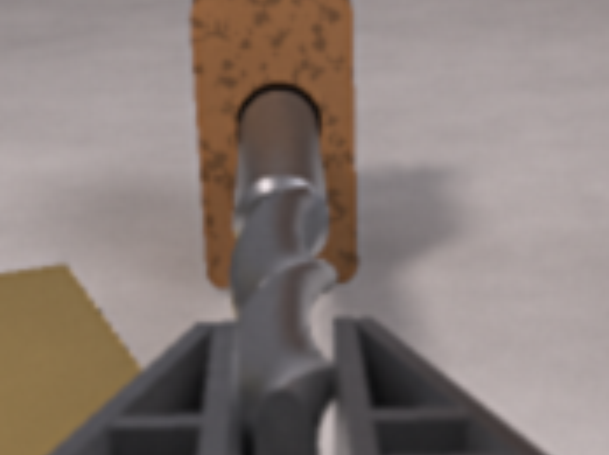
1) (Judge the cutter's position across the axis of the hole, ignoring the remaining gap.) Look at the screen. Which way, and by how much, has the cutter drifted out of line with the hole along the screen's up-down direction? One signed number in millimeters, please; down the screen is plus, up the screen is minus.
-1.1 mm
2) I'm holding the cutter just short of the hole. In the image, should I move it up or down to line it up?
down
